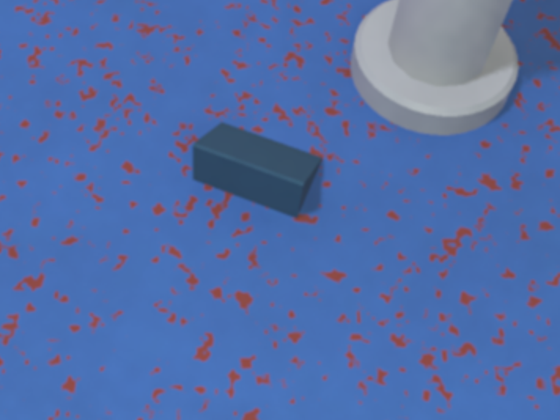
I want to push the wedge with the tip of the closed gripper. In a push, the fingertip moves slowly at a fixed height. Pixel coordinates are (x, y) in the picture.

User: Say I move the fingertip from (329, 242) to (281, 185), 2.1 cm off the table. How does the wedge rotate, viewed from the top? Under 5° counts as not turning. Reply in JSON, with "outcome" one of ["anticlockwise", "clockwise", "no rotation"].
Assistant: {"outcome": "anticlockwise"}
